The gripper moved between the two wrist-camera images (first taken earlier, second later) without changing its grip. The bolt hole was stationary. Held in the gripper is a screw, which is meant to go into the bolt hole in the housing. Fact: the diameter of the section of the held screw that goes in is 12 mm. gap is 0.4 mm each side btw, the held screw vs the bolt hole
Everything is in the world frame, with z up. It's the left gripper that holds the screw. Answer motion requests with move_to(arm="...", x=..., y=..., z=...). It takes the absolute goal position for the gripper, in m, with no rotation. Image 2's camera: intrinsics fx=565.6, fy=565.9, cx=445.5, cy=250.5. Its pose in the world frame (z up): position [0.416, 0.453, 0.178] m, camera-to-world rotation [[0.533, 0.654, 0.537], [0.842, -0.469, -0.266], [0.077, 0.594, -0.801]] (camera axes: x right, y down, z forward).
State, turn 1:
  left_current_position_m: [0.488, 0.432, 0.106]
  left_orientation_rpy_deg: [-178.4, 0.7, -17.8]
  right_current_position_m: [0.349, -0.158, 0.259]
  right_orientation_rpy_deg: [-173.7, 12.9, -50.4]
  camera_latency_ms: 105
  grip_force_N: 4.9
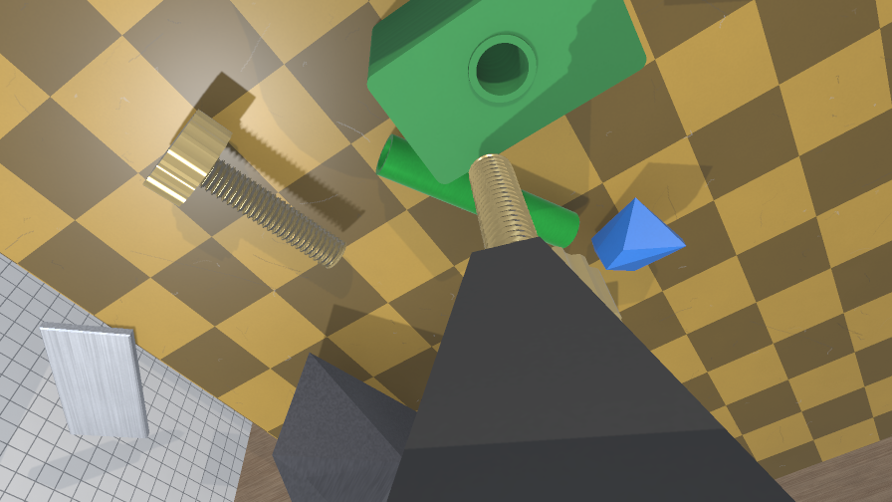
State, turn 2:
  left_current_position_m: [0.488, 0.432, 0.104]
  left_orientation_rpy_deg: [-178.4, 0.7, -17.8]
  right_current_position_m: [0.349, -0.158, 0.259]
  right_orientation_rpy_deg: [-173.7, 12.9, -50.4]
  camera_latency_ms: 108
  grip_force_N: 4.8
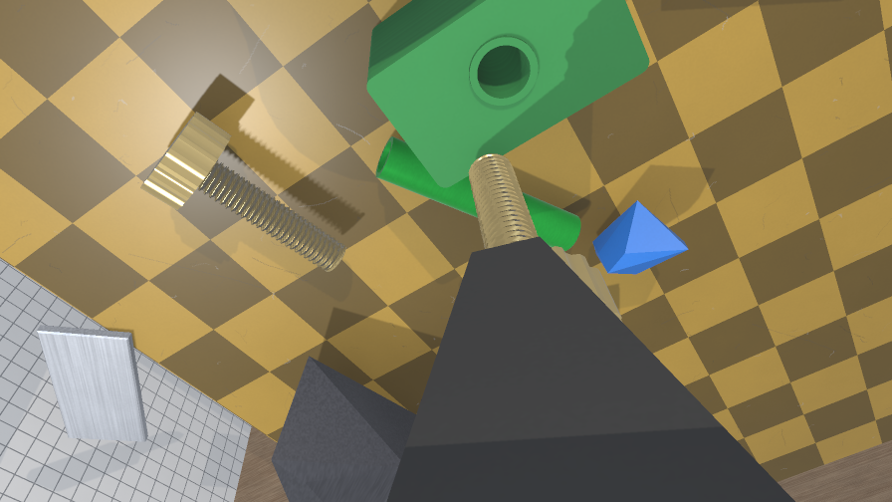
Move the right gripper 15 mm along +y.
move_to(arm="right", x=0.349, y=-0.143, z=0.259)
